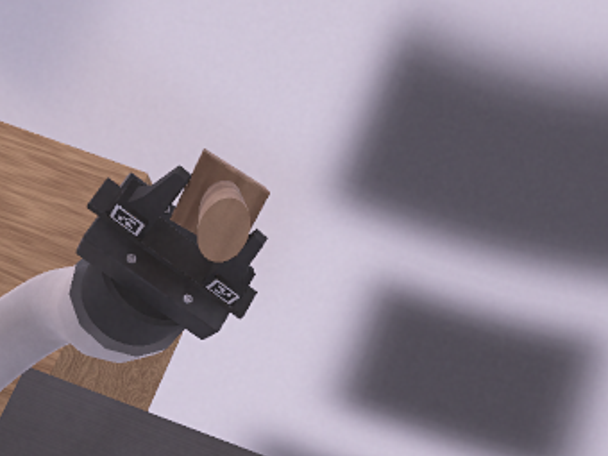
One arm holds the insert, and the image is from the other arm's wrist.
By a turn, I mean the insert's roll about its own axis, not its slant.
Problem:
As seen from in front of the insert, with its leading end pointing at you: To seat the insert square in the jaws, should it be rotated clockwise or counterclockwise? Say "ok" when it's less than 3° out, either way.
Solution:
Clockwise
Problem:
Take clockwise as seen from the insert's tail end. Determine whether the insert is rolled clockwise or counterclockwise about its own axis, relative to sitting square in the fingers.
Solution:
Clockwise
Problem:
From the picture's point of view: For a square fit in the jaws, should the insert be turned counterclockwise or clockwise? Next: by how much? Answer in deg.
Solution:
9° clockwise
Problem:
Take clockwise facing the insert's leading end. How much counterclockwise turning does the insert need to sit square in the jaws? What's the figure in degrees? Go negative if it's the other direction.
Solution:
-9
